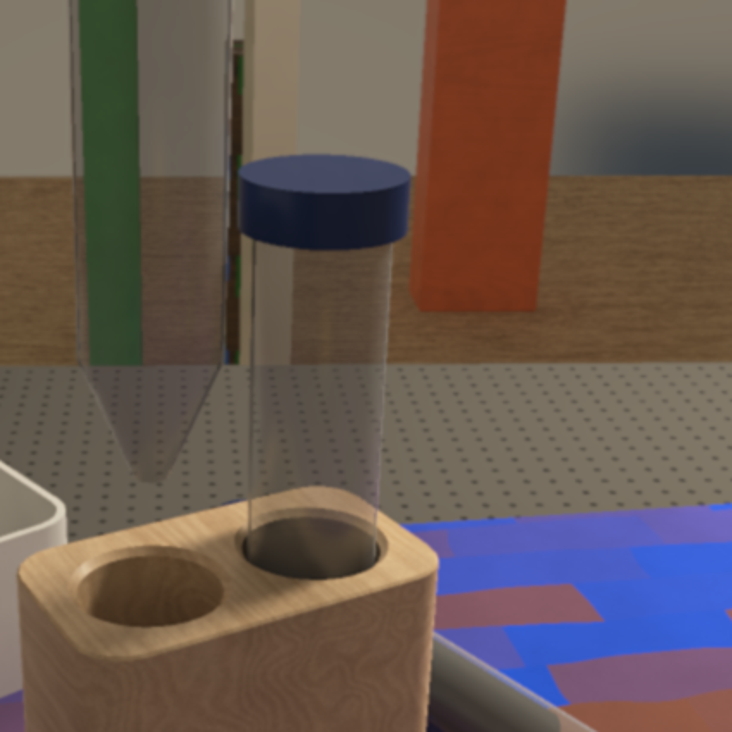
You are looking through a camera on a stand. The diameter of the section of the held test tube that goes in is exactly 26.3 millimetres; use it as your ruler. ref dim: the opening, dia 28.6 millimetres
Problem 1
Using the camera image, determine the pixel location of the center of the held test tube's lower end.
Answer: (150, 474)
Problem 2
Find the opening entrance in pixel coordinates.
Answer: (150, 584)
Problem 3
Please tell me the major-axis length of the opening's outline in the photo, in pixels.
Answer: 148 px
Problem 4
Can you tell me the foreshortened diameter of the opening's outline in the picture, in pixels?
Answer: 74 px
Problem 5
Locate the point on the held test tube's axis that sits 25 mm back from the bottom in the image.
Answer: (150, 349)
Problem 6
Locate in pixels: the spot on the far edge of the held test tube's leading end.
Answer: (150, 466)
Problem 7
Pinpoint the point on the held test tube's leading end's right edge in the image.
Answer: (168, 474)
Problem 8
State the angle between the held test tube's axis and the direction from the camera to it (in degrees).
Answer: 63°
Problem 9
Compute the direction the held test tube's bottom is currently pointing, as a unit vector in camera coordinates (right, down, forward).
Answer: [-0.02, 0.91, 0.42]
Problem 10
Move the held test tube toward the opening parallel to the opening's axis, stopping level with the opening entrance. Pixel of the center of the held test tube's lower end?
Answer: (152, 587)
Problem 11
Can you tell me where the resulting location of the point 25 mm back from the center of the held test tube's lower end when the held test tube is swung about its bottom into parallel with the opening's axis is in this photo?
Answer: (149, 347)
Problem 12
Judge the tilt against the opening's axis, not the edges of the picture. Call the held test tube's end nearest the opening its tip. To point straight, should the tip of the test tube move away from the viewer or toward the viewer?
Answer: toward
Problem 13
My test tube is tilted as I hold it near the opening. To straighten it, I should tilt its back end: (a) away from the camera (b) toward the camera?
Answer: a
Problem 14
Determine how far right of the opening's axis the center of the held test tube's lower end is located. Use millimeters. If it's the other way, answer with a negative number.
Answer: +0.5
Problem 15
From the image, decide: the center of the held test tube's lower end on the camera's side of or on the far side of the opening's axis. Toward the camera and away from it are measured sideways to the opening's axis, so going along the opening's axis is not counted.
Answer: camera's side
